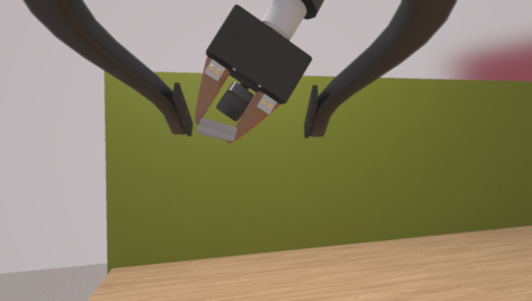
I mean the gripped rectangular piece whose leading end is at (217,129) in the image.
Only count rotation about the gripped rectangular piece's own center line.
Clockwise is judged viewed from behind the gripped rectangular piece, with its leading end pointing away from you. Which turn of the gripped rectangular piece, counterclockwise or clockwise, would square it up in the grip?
Counterclockwise

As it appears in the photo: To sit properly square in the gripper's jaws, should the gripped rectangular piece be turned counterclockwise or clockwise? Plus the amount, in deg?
17° clockwise

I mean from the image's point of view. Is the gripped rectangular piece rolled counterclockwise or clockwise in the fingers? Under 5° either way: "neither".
Counterclockwise

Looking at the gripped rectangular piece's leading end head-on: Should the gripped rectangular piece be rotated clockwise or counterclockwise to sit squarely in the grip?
Clockwise
